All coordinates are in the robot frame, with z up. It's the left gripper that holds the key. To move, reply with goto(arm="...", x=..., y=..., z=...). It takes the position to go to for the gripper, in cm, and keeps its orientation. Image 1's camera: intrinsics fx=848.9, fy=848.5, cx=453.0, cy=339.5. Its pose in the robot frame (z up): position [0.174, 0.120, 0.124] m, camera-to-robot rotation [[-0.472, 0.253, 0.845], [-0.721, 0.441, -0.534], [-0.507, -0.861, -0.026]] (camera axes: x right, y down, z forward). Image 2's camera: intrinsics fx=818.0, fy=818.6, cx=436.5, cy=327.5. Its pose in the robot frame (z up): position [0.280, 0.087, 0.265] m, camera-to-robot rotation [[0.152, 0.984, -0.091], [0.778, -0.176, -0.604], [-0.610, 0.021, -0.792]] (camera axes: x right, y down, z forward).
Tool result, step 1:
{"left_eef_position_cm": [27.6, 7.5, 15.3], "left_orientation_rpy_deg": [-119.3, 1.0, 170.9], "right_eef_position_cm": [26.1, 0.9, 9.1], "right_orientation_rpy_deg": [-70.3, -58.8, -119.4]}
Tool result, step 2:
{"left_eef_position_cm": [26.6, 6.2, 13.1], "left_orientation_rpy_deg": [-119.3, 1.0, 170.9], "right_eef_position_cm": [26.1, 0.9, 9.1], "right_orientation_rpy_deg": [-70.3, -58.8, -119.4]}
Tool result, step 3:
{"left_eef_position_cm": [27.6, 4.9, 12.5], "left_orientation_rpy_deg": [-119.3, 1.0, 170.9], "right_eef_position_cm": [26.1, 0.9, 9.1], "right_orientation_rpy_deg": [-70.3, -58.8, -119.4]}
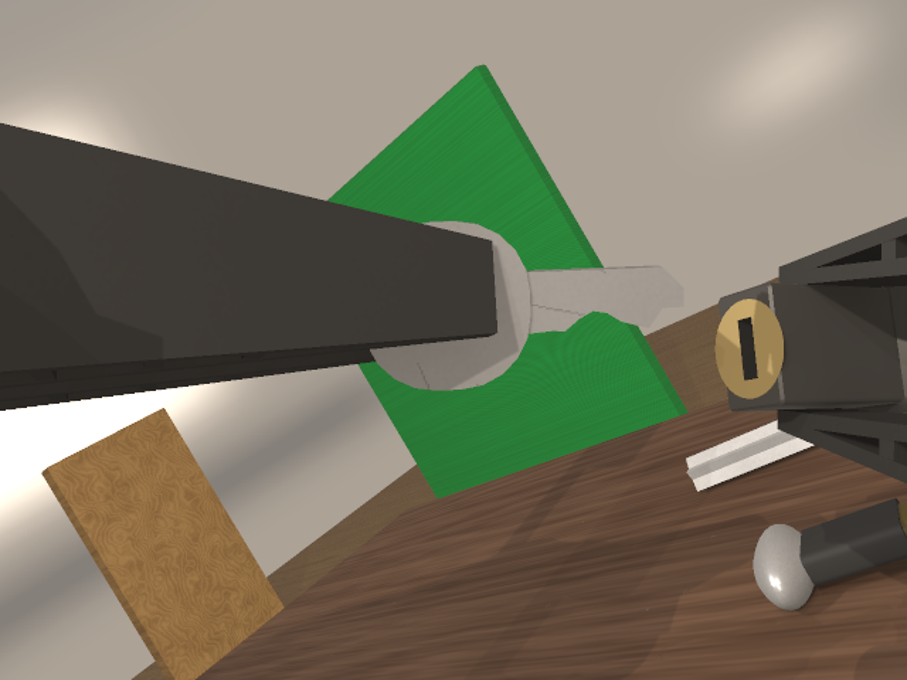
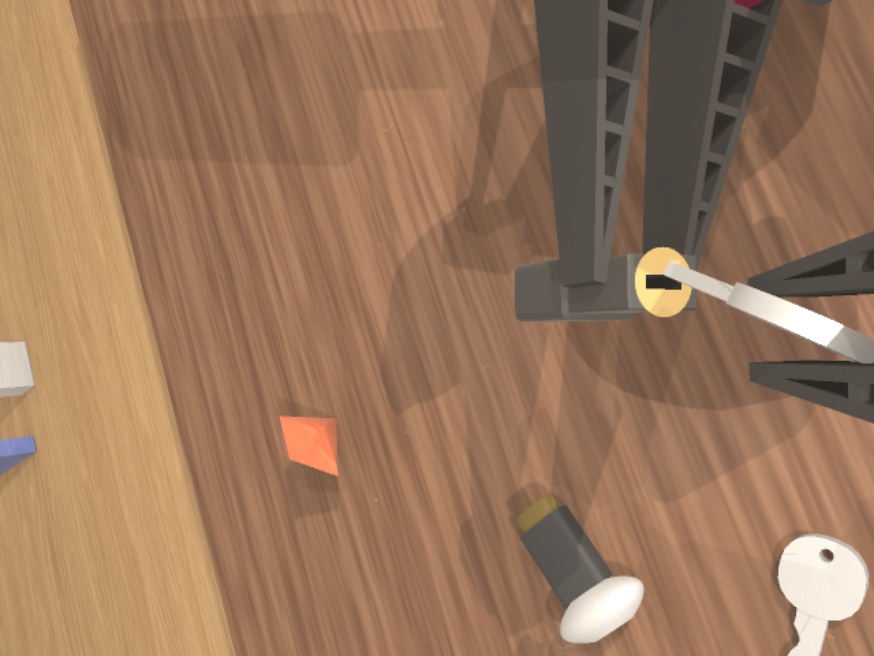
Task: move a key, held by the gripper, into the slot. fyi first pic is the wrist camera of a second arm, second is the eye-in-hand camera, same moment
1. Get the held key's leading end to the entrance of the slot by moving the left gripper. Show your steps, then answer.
Now at [27.6, 4.9, 12.5]
Move by [0.0, -0.7, -1.2]
x: 27.6 + 0.0 = 27.6
y: 4.9 - 0.7 = 4.2
z: 12.5 - 1.2 = 11.3
So: goto(arm="left", x=27.6, y=4.2, z=11.3)

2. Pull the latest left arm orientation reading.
[-119.3, 1.0, 170.9]
